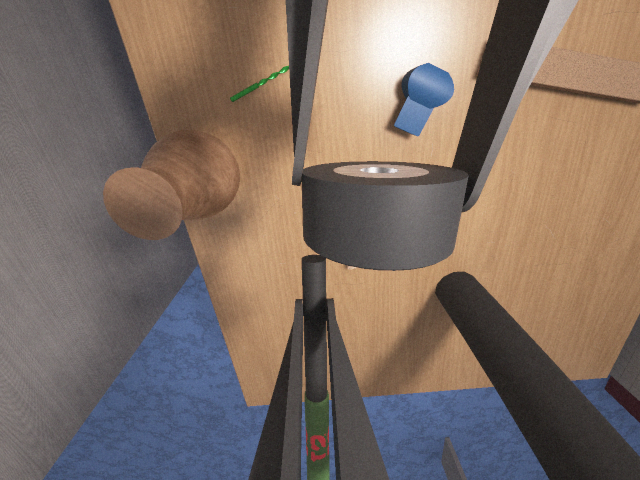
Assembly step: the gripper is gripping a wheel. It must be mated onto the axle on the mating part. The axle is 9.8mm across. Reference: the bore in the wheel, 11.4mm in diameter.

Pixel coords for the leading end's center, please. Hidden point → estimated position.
(374, 236)

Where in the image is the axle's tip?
(313, 258)

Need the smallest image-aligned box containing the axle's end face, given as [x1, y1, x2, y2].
[301, 254, 325, 262]

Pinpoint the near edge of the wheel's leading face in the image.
(385, 272)

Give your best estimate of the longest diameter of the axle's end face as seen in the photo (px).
24

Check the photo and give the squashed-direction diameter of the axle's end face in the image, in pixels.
8

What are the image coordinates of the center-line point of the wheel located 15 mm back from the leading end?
(377, 191)

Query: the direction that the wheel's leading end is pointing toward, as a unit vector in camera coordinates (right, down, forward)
[0.01, 0.93, 0.35]

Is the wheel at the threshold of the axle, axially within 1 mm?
no

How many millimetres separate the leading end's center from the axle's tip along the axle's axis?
13 mm

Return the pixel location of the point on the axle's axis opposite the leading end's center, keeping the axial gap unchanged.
(312, 227)

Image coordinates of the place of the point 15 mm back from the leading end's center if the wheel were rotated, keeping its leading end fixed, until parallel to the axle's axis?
(375, 190)

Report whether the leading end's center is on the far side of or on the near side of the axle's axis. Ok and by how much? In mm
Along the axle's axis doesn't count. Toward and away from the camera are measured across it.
14 mm to the near side

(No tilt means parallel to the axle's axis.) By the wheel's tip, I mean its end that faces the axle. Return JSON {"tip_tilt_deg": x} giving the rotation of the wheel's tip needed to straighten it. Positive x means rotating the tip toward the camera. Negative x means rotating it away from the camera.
{"tip_tilt_deg": 7}

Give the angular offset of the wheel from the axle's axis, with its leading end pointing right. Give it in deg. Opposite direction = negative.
-1
